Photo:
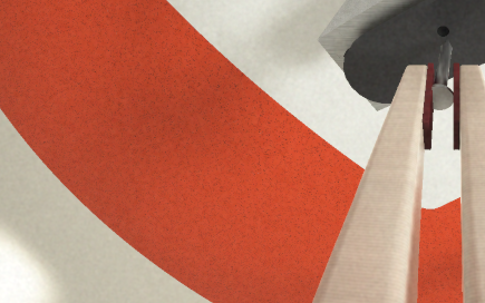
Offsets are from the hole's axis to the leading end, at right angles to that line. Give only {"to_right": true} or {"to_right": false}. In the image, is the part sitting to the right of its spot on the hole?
{"to_right": true}
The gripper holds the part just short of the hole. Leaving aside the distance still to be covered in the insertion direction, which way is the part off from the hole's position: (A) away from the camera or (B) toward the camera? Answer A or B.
A
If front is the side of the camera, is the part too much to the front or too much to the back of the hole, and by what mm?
Too much to the back, 3 mm.
